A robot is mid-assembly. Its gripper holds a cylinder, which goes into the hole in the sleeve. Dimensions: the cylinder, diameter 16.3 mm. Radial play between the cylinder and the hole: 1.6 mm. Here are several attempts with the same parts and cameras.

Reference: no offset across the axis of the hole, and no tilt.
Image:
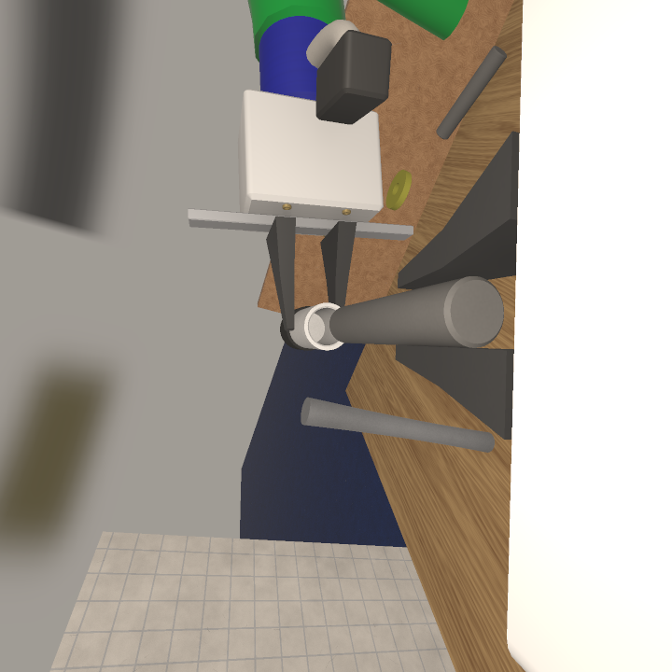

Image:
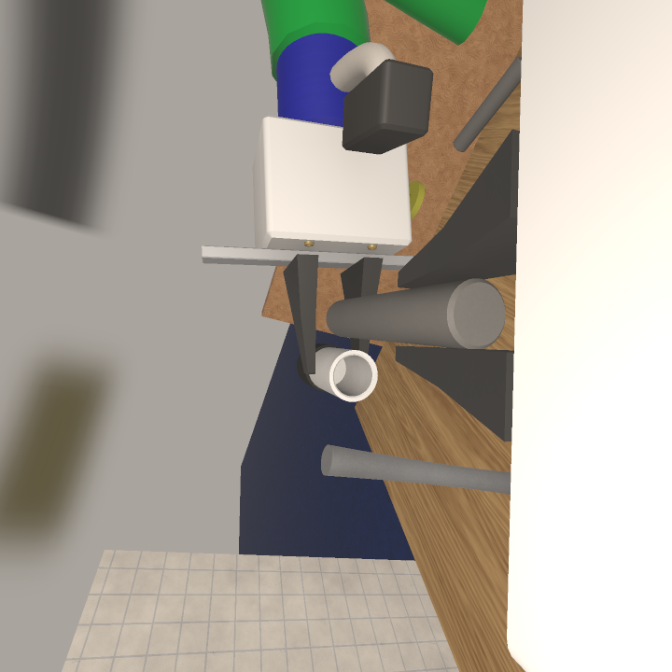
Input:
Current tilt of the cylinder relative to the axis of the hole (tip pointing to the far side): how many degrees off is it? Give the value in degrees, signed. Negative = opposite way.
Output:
-1

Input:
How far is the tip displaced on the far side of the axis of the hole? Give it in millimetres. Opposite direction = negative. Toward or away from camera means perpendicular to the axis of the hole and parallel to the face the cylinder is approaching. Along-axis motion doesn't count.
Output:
-12

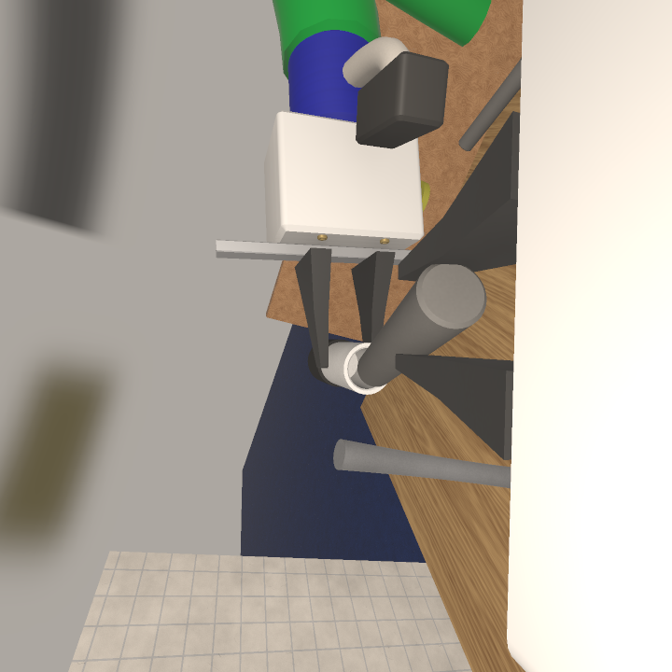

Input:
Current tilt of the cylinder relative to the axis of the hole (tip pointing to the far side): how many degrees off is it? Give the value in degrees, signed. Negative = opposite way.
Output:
15

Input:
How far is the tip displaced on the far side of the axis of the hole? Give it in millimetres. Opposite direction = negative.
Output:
-2

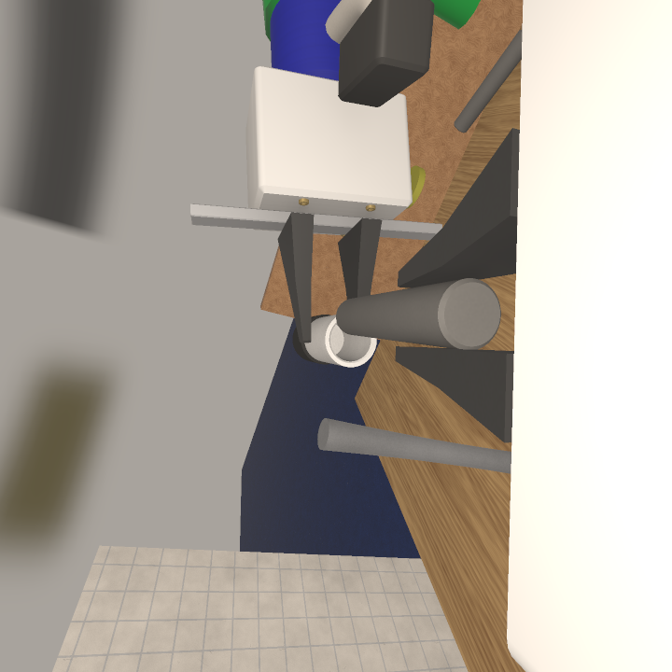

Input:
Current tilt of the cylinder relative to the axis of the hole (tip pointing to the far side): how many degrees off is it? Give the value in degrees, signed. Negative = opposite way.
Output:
3

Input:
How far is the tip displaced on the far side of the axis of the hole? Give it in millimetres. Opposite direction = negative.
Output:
1

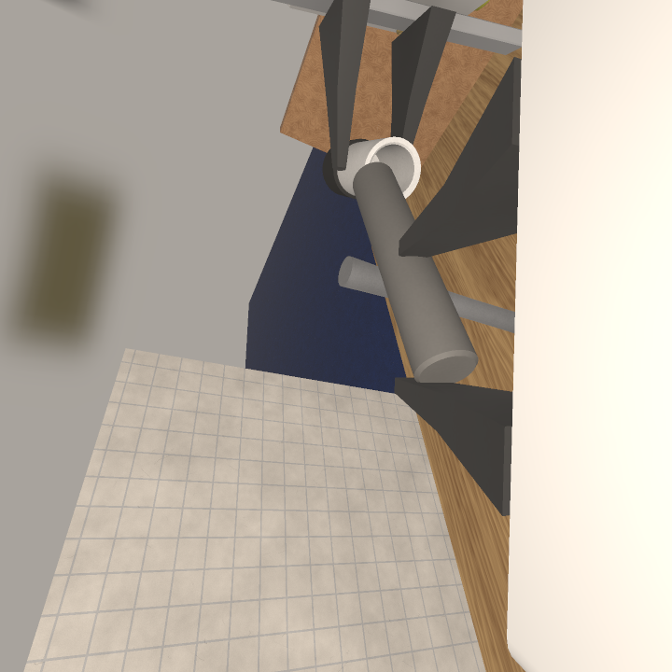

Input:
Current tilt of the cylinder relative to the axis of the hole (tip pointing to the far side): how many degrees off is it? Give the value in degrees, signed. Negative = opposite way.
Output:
3

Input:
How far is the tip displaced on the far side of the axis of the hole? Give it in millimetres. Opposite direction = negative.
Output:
-10
